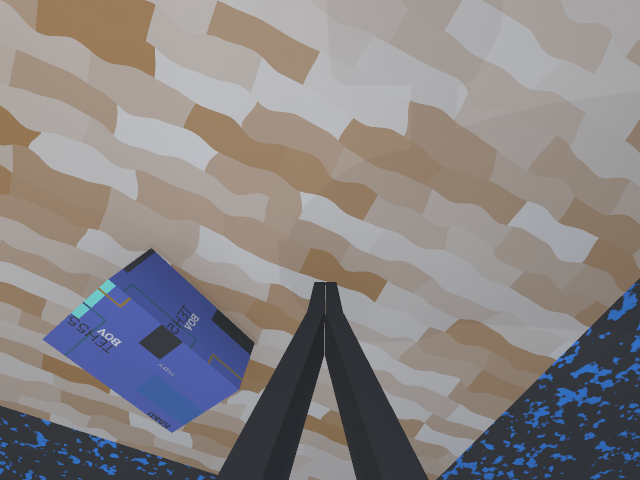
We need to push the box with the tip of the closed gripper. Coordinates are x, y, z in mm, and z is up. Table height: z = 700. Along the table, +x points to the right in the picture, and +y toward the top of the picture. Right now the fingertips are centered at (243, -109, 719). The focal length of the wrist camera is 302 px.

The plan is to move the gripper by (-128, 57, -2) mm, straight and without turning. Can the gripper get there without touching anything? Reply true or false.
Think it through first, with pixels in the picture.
Path of the gripper's tip: (325, 302) to (36, 188)
Height above the table: 19 mm to 17 mm
Nothing is in the way.
Answer: true
